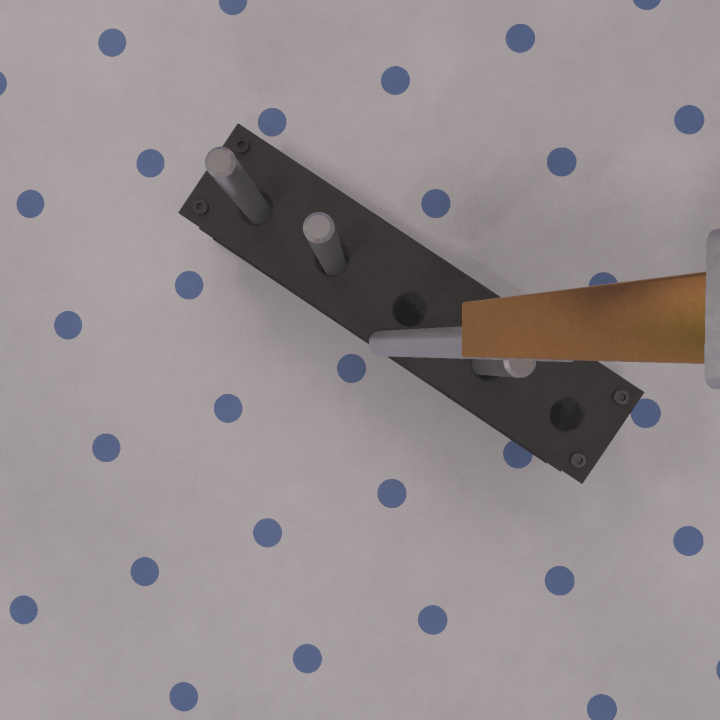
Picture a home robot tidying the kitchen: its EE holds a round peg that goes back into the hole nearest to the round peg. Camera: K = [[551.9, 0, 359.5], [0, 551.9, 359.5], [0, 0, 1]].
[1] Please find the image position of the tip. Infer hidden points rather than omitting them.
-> (378, 343)
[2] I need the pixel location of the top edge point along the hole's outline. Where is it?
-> (409, 294)
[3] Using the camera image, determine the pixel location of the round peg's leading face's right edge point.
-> (386, 343)
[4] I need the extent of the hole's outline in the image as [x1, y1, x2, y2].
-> [393, 294, 425, 326]
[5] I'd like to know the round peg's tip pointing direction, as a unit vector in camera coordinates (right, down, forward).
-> [-0.44, -0.02, 0.90]
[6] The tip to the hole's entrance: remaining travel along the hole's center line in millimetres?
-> Hard to tell from nearly end-on: roughly 0 to 11 mm. A look from the side would help.
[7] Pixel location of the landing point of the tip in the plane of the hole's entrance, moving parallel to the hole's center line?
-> (378, 343)
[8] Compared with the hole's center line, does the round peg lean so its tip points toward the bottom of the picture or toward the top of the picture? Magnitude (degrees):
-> up, 1.8 deg
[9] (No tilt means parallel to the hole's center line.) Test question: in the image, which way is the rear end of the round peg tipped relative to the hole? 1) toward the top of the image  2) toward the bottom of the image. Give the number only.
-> 2
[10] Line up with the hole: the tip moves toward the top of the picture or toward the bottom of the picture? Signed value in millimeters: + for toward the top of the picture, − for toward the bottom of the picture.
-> 10.6
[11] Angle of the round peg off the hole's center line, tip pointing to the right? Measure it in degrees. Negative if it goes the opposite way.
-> -28.2
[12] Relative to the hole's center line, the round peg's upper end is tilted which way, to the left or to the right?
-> right
